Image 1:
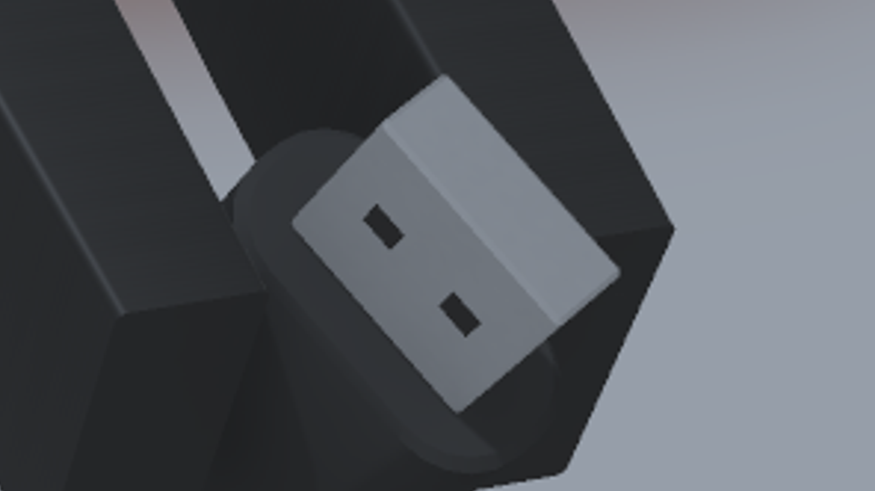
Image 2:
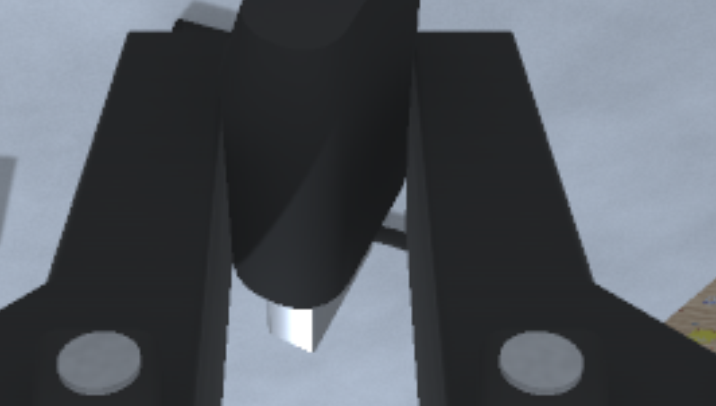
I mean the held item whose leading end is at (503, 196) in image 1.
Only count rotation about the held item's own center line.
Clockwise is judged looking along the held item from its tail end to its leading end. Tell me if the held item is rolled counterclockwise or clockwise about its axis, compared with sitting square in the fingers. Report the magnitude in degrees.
clockwise, 27°
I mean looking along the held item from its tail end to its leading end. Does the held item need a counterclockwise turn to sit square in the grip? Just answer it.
yes
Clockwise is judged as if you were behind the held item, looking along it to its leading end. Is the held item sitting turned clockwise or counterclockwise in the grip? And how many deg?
clockwise, 27°
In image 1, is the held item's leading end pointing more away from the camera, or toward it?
toward
